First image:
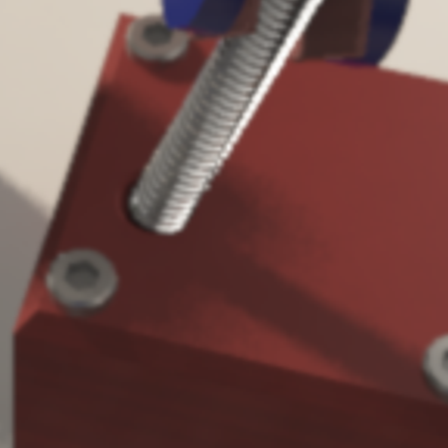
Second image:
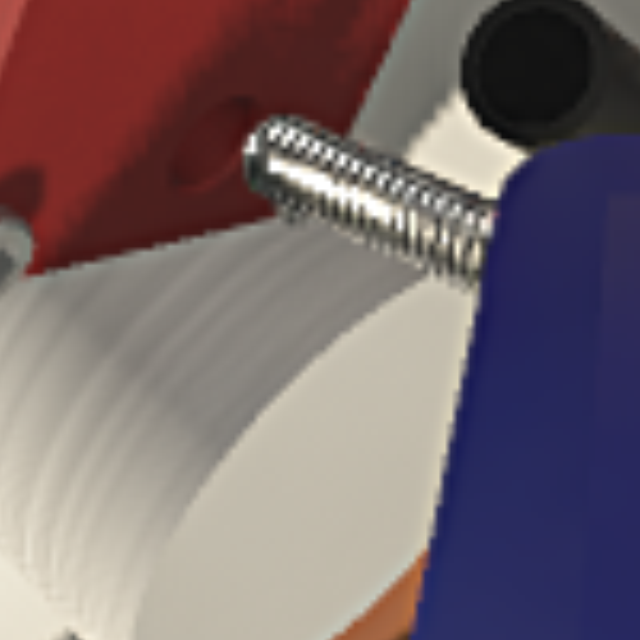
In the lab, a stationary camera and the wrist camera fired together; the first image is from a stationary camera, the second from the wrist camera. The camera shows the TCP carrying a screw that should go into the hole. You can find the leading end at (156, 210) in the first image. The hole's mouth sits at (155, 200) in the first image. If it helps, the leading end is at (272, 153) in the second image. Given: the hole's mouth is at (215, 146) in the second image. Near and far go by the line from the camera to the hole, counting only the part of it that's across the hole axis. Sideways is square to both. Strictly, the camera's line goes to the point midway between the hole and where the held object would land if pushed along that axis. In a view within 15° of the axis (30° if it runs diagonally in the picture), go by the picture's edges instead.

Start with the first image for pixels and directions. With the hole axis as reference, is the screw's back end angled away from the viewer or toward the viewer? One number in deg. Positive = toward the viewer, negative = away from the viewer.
-4

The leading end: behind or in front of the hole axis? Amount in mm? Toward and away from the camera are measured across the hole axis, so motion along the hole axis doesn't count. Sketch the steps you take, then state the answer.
The first image: leading end at (156, 210), hole at (155, 200)
The second image: leading end at (272, 153), hole at (215, 146)
Let g be the gap along the axis, d the offset away from the first image's camera, and s the offset to the right in the first image
s ≈ 0.2 mm
In the first image it looks -0.9 mm out along the axis: 0.6 g + 0.8 d = -0.9
In the second image it looks 3.2 mm out along the axis: 0.87 g - 0.37 d - 0.33 s = 3.2
Solving: g = 2.5 mm, d = -3.0 mm
=> 3.0 mm in front

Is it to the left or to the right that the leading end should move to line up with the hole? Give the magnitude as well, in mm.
0.2 mm left

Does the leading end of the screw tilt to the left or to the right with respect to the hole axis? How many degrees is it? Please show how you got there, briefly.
Leading end at (156, 210)
30 mm back along its center line: (274, 10)
If it were straight, that would be at (169, 6)
The difference has a component of 105.4 px to the right
At about 10.96 px/mm, that's 105.4 / 10.96 = 9.6 mm
Its back end leans asin(9.6 / 30) = 19° that way, so its leading end points to the left
=> 19° left

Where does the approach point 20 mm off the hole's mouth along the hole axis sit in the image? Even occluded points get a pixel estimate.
(163, 71)

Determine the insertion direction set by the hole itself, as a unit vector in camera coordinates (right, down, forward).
[-0.03, 0.76, 0.65]

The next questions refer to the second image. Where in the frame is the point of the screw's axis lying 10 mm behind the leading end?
(377, 200)

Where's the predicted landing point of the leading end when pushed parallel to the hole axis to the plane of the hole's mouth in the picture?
(247, 132)

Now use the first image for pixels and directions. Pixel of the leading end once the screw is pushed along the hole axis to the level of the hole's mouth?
(155, 225)

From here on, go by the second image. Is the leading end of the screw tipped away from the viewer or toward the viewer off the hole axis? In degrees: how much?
15° away

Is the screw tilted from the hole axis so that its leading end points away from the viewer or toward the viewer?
away
